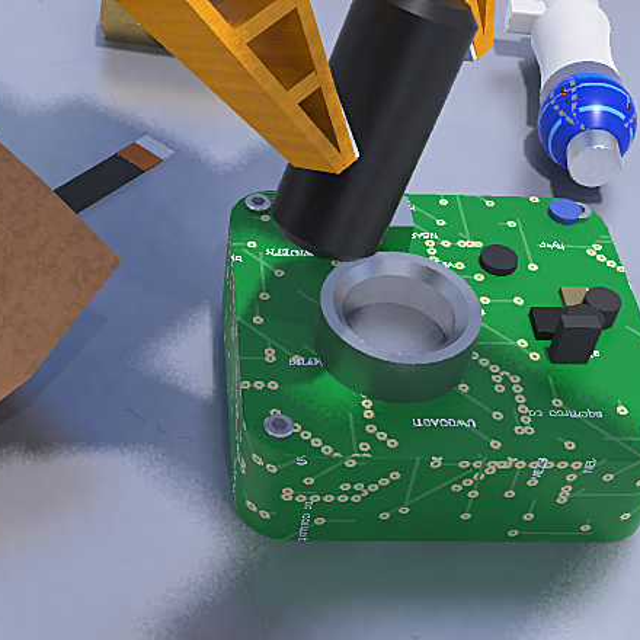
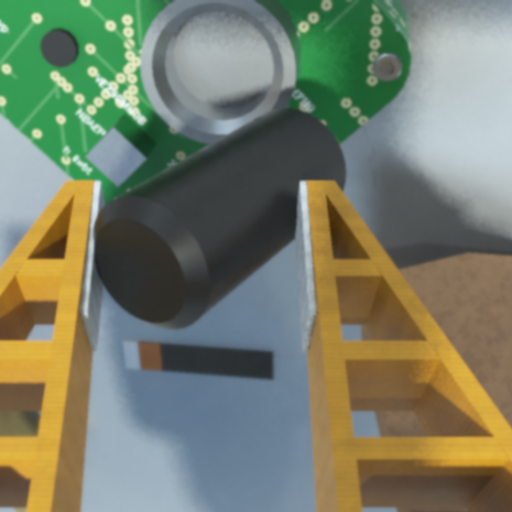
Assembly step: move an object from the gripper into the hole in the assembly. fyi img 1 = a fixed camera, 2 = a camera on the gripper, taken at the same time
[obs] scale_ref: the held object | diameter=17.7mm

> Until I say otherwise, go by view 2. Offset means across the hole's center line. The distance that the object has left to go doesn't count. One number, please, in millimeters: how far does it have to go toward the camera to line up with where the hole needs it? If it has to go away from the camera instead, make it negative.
+1.3 mm
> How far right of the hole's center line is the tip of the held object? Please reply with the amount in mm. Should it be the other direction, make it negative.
17.8
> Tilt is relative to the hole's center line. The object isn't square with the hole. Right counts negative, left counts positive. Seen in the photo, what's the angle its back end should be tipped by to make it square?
-22°
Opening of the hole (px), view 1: [401, 305]
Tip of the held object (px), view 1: [319, 239]
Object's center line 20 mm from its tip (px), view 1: [370, 119]
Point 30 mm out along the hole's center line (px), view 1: [433, 161]
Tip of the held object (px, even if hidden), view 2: [299, 160]
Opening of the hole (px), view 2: [216, 71]
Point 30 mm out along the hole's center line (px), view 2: [178, 135]
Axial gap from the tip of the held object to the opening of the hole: 19.4 mm
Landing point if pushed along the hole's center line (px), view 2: [309, 116]
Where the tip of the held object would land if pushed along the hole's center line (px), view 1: [305, 329]
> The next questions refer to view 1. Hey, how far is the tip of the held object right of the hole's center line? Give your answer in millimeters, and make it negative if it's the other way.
-14.7
